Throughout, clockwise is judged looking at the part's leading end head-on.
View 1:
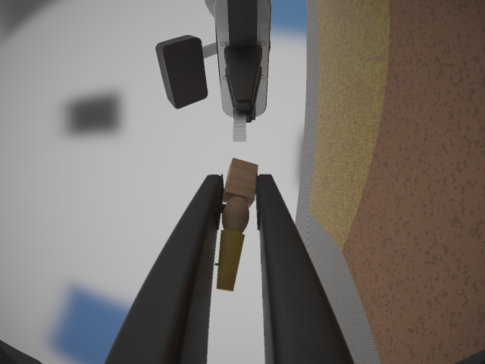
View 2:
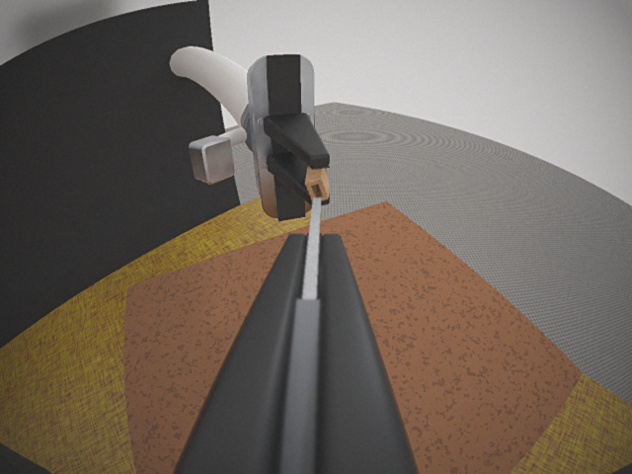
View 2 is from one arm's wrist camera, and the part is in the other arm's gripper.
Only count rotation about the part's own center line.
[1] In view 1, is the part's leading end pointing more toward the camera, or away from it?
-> Away
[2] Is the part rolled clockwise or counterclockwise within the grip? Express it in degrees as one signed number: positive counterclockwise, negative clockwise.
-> +17.7
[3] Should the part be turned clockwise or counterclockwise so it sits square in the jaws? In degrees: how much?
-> Clockwise, 17.7°
